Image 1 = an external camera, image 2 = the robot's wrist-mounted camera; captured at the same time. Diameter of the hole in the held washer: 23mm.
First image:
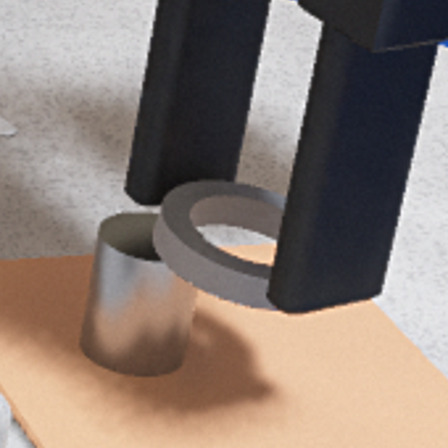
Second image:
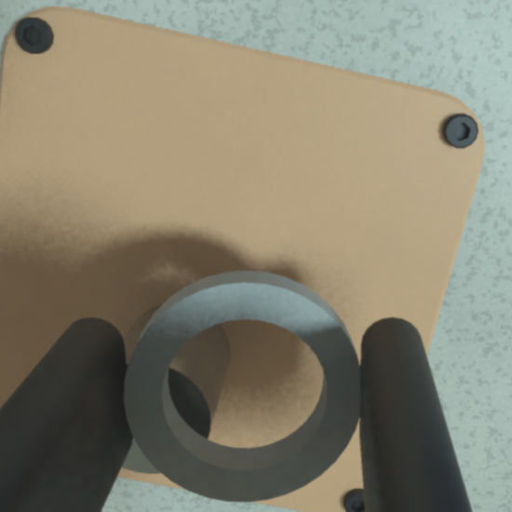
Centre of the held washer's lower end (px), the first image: [243, 259]
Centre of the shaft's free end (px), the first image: [152, 236]
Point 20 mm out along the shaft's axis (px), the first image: [170, 137]
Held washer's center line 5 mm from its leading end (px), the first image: [251, 236]
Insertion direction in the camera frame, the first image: [-0.08, 0.88, 0.48]
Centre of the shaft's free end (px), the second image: [147, 419]
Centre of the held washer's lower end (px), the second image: [246, 378]
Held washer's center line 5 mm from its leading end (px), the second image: [245, 392]
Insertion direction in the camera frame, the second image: [0.00, -0.30, 0.95]
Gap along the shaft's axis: 2.0 mm
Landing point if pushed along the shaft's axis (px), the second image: [247, 371]
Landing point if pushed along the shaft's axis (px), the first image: [241, 269]
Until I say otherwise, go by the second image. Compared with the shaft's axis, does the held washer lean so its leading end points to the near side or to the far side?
Far side
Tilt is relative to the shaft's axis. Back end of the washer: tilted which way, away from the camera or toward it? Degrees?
Toward the camera, 5.1°
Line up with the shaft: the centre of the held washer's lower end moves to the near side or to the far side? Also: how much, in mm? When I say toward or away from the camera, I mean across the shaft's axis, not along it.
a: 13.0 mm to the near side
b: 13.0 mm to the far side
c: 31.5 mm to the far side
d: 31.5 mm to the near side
b
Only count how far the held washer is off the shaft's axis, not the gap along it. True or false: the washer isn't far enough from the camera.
True
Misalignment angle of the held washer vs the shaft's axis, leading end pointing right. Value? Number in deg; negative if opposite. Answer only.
-3.7
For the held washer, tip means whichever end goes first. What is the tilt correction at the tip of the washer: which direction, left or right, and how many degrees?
Right, 3.7°
